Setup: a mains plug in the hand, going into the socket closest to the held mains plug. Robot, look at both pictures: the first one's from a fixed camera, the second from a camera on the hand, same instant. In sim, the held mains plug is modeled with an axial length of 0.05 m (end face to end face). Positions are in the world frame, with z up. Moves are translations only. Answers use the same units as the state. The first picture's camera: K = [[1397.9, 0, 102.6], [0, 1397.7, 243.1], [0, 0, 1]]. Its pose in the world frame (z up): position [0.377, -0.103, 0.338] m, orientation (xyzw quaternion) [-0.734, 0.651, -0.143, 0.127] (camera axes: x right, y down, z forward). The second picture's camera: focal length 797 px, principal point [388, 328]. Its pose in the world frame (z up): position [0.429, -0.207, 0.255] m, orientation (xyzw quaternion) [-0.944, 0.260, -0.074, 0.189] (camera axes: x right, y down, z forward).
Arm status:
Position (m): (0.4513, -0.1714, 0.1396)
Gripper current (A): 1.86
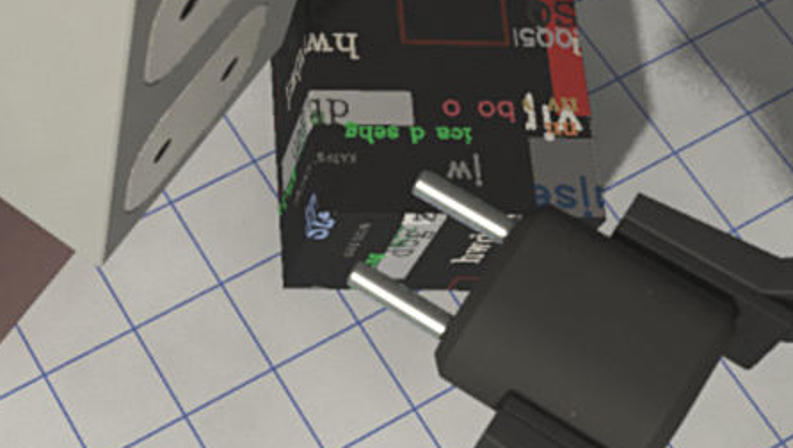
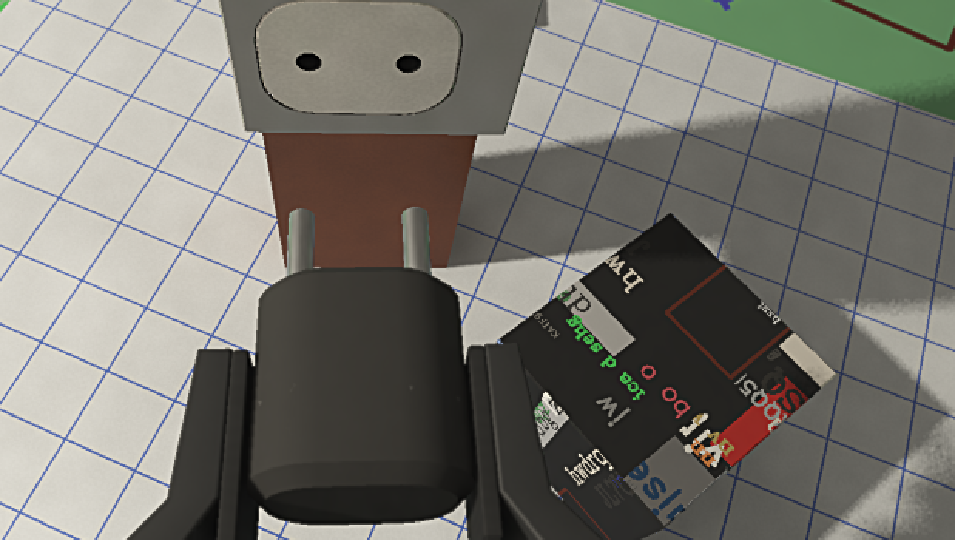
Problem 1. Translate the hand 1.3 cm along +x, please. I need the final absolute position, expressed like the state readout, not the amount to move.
(0.4643, -0.1714, 0.1396)
